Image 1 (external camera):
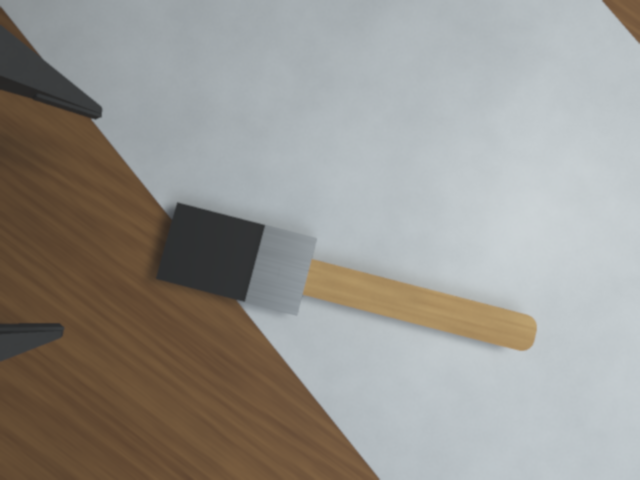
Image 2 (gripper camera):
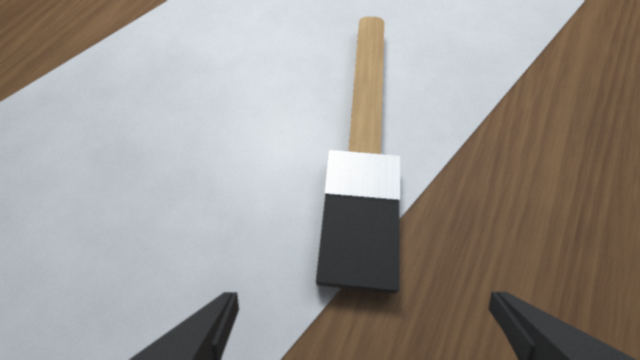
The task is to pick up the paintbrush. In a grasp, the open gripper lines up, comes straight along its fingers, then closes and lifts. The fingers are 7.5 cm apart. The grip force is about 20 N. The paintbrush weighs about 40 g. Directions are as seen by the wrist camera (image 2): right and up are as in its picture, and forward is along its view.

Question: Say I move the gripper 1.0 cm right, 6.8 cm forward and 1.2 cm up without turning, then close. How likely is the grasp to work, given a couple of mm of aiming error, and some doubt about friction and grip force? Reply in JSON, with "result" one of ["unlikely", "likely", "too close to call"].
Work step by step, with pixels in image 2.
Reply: Open fingertips: (291, 227) and (438, 226)
Their height above the table: 0.9 cm
Way in: clear.
The fingers overlap it by 0.7 cm from their tips.
Width at the pads: 3.9 cm
Once gripped, the pads press on it about 5° from head-on.
Weight: about 40 g
Center of mass: (363, 151)
The pads can hold that.
Answer: {"result": "likely"}

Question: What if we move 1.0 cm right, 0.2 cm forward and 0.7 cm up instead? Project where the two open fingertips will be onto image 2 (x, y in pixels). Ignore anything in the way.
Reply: (272, 274) and (517, 273)

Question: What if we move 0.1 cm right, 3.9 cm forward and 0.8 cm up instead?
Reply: (263, 246) and (441, 245)

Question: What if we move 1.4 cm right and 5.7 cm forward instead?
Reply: (297, 256) and (455, 255)

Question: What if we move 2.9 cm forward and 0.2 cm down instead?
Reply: (257, 276) and (449, 276)

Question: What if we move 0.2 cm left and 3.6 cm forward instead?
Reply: (255, 267) and (437, 267)
